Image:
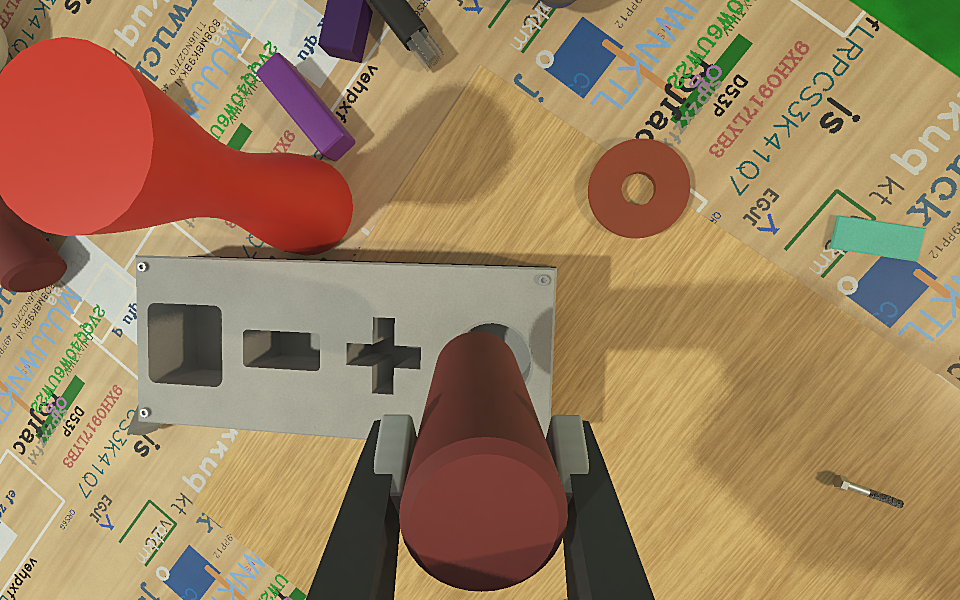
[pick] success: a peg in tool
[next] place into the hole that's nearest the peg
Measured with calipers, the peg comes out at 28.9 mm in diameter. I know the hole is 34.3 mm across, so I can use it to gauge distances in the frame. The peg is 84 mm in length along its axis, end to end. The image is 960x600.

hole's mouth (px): [491, 362]
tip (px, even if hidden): [476, 369]
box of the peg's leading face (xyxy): [441, 335, 511, 402]
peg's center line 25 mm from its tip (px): [477, 395]
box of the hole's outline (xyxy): [453, 323, 530, 400]
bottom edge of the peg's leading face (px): [476, 403]
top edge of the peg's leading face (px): [476, 335]
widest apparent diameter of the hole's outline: 78 px
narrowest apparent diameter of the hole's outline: 76 px
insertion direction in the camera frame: [0.12, -0.06, 0.99]

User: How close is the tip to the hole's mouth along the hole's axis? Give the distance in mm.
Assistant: Hard to tell when looking along the axis: about 28 to 48 mm. A look from the side would settle it.
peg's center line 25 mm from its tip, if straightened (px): [464, 388]
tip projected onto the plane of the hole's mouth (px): [488, 351]
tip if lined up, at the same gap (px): [480, 383]

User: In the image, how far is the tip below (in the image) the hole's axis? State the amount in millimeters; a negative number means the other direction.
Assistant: -4.8

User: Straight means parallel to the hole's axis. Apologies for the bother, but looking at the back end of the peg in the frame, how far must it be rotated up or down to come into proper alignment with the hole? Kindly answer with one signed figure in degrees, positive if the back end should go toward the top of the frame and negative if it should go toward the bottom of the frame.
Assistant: +5°
